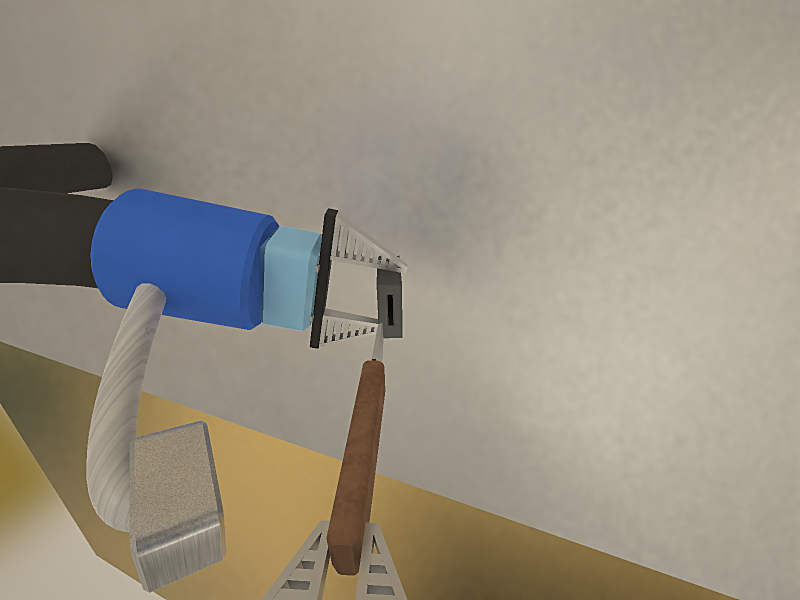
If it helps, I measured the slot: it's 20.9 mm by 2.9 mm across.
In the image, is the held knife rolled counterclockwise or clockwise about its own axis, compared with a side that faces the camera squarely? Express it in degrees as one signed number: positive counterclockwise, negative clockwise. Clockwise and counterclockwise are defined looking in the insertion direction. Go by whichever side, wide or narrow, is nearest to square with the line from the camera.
9.5

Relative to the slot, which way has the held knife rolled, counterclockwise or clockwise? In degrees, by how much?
0.0°

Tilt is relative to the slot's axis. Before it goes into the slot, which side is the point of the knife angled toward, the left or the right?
It's angled toward the right.

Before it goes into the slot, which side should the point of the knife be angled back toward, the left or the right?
It should be angled back toward the left.

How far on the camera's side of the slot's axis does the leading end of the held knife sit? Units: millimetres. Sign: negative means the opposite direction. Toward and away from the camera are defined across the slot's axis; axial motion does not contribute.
-2

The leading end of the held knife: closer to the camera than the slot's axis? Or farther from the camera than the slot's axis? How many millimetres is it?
2 mm farther

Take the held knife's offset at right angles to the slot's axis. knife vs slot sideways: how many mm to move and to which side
5 mm, right
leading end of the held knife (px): (382, 330)
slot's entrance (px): (390, 311)
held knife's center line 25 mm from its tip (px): (377, 361)
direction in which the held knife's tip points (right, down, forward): [0.05, -0.52, 0.85]
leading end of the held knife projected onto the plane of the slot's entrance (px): (382, 314)
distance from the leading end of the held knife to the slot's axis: 5 mm
